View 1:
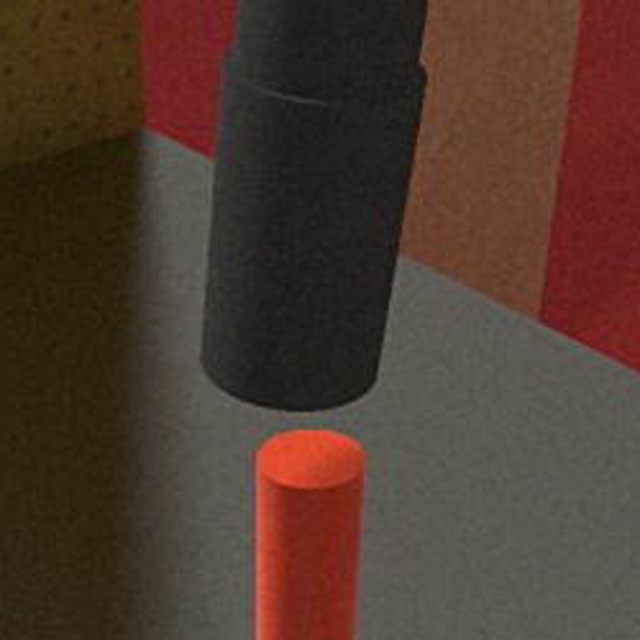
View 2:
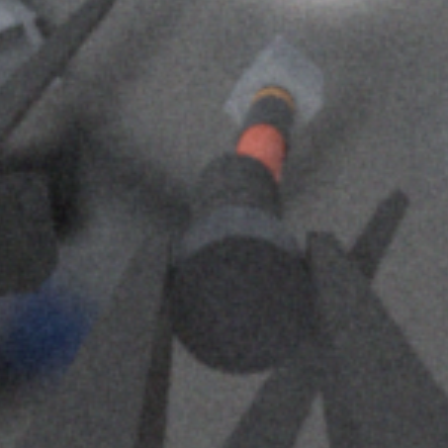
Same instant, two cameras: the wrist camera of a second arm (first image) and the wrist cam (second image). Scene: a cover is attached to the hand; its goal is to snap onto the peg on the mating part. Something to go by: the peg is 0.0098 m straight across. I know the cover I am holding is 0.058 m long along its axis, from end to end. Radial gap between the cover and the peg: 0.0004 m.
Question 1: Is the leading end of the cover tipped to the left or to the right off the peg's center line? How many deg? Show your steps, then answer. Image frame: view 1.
Leading end at [288, 367]
20 mm back along its center line: [317, 129]
If it were straight, that would be at [291, 128]
The difference has a component of 25.8 px to the right
At about 13.26 px/mm, that's 25.8 / 13.26 = 1.9 mm
Its tail end leans asin(1.9 / 20) = 5° that way, so its leading end points to the left
=> left, 5 degrees
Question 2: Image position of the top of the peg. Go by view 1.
[311, 458]
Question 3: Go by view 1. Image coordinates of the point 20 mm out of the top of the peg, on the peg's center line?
[316, 244]
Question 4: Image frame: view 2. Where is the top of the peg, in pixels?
[251, 186]
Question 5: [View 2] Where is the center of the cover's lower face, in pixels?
[236, 192]
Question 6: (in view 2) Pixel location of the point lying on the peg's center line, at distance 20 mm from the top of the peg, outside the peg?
[244, 209]
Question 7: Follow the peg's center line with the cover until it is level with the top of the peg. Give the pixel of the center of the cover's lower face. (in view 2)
[239, 182]
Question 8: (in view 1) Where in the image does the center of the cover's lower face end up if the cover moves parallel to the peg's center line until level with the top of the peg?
[287, 463]
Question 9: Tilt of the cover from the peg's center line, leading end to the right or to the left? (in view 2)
left
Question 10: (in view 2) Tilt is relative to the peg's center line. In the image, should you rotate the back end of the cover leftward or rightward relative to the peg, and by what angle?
Leftward, 4°
